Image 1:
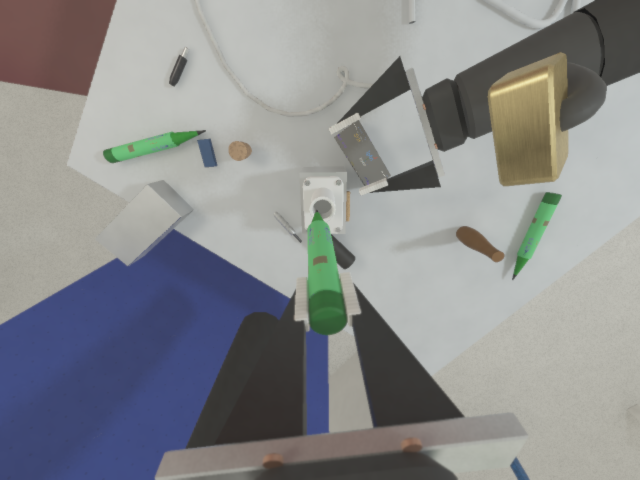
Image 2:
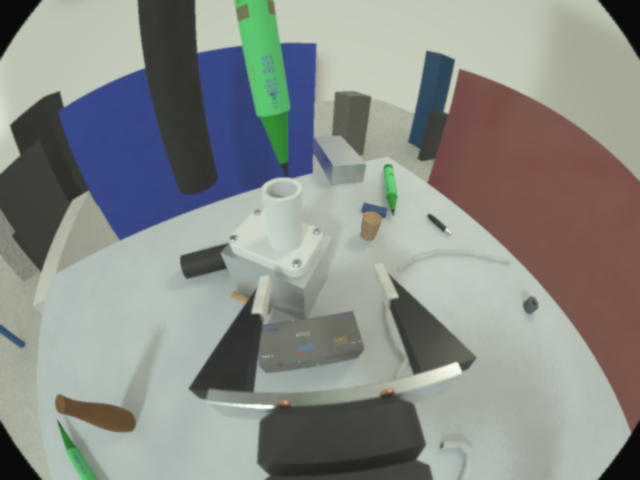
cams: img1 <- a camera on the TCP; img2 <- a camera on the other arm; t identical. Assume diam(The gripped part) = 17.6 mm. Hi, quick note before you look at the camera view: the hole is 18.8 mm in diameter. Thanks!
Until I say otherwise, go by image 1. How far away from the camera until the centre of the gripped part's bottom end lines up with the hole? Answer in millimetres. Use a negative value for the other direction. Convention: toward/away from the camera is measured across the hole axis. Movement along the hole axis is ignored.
0.3

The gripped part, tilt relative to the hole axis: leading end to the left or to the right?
Left

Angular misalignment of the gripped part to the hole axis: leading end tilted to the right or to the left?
Left

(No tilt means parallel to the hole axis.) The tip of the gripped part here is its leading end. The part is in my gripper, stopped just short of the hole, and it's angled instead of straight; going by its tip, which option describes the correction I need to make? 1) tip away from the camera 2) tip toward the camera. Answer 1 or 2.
1

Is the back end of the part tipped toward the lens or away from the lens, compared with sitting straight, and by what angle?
Away from the lens, 6°

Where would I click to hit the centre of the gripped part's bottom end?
(316, 210)

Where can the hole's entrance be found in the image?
(322, 209)

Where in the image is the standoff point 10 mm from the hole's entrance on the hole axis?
(322, 212)

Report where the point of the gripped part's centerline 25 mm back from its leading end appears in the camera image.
(317, 221)

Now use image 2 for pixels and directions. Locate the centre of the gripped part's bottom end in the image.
(286, 176)

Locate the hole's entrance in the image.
(281, 188)

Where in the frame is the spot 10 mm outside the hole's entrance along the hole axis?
(280, 173)

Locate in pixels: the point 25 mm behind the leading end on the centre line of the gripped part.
(278, 138)

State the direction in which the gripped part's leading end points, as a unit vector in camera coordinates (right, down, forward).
[0.09, 0.67, 0.74]

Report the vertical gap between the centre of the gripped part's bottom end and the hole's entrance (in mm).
5.7

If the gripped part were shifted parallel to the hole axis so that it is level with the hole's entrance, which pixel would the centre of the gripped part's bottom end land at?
(287, 184)

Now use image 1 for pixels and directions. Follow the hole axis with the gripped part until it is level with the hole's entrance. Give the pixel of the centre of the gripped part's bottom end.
(316, 208)
